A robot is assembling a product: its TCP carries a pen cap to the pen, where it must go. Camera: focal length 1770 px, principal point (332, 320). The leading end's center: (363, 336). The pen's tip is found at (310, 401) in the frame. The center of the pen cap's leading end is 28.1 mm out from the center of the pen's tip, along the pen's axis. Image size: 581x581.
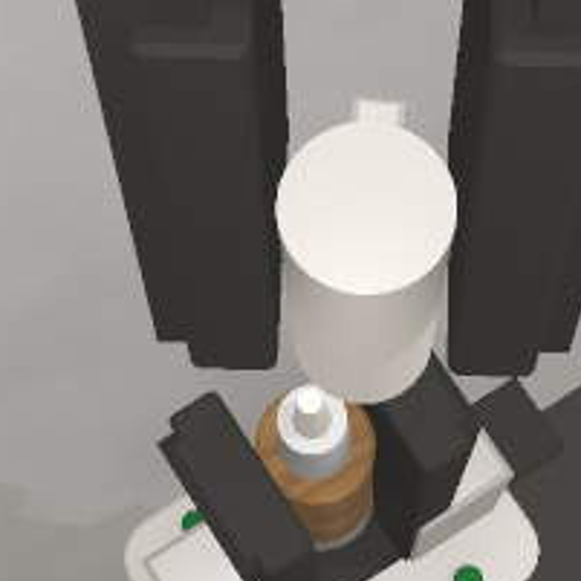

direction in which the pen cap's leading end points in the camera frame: [0.01, 0.24, 0.97]
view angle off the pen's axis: 11°
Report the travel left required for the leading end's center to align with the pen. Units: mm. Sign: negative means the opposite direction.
5
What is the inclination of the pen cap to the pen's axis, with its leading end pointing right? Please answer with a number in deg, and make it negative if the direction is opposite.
0
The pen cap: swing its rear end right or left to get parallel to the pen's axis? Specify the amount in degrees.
0°
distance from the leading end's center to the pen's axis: 5 mm
